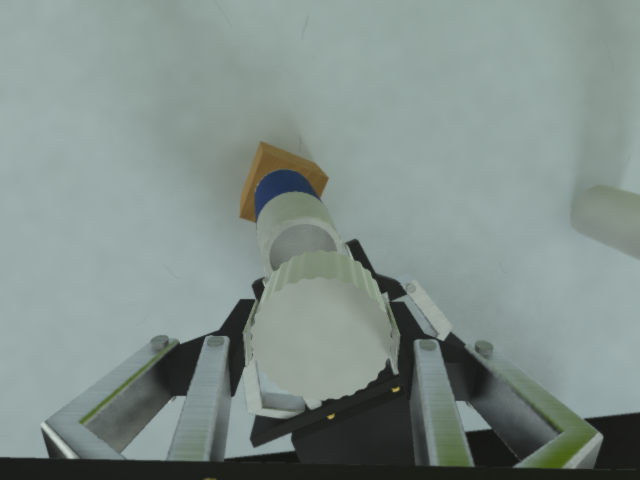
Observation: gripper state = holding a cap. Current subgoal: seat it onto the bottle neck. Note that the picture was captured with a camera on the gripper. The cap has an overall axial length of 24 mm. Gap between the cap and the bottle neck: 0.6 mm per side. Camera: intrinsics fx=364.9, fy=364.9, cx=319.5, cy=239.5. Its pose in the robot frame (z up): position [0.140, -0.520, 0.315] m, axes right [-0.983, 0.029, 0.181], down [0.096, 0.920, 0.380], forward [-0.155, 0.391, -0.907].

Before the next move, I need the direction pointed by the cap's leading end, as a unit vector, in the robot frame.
[-0.19, 0.09, -0.98]
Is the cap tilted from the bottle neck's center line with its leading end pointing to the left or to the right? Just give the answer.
right
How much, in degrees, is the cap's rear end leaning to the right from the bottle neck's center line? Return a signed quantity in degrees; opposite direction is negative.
-9
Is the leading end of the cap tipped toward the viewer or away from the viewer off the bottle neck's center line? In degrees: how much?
away, 8°
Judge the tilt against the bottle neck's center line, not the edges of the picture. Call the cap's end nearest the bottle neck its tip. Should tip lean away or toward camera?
toward
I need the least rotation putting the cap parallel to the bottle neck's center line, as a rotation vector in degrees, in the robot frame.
[-5, -11, 0]
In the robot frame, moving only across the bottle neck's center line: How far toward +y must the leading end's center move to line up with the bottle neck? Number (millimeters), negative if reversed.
-1.5
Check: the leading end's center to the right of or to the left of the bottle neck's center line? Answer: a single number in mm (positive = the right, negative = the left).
0.5
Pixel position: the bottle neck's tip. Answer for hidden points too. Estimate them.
[303, 256]
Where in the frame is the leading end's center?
[321, 306]
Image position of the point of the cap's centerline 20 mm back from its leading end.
[321, 335]
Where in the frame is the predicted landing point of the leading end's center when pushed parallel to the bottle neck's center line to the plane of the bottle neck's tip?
[305, 258]
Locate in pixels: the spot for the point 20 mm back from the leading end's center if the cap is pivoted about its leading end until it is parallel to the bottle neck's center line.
[333, 339]
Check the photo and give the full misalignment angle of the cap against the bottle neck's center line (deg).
12°
